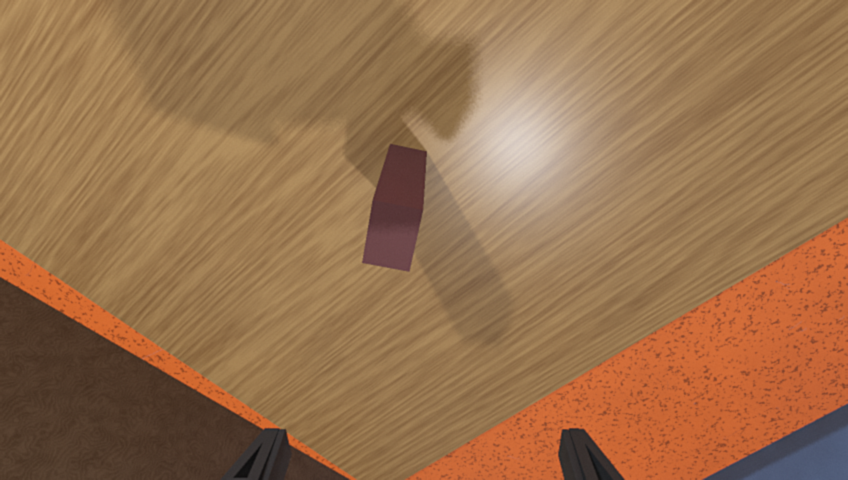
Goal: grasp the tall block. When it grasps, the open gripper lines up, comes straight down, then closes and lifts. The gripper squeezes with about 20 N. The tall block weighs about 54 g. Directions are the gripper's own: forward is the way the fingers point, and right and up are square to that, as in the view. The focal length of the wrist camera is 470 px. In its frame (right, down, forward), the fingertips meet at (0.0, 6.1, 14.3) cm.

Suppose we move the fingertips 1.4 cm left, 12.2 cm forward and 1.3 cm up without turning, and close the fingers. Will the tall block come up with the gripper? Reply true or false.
true

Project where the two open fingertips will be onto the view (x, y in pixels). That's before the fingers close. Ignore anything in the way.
(324, 228) and (481, 226)

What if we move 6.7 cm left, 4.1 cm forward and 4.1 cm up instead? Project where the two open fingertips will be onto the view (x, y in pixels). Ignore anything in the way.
(113, 259) and (347, 257)

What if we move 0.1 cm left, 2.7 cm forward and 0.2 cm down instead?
(309, 380) and (538, 380)

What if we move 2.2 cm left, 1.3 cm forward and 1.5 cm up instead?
(225, 375) and (484, 374)

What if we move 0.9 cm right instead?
(320, 441) and (591, 441)

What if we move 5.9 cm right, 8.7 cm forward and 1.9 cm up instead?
(467, 247) and (653, 245)

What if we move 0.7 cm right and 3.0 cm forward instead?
(330, 371) and (558, 370)
